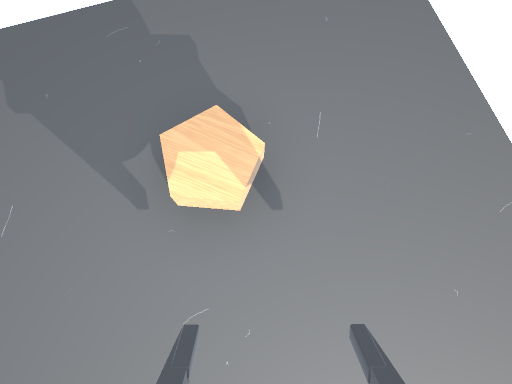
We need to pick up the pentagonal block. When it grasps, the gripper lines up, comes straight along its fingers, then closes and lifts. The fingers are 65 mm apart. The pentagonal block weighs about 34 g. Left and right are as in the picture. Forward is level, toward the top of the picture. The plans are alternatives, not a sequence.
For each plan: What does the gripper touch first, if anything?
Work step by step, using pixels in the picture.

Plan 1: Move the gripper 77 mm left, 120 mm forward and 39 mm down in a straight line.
Path of the gripper's tip: (274, 331) to (146, 121)
Height above the table: 49 mm to 10 mm
After 97 mm, a finger hits the pentagonal block at (239, 182).
Answer: The pentagonal block

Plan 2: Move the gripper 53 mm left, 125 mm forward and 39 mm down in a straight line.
Path of the gripper's tip: (274, 331) to (184, 114)
Height above the table: 49 mm to 10 mm
After 103 mm, a finger hits the pentagonal block at (258, 157).
Answer: The pentagonal block

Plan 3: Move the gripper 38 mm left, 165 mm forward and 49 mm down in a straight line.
Path of the gripper's tip: (274, 331) to (212, 69)
Height above the table: 49 mm to 0 mm
After 91 mm, a finger hits the pentagonal block at (168, 171).
Answer: The pentagonal block
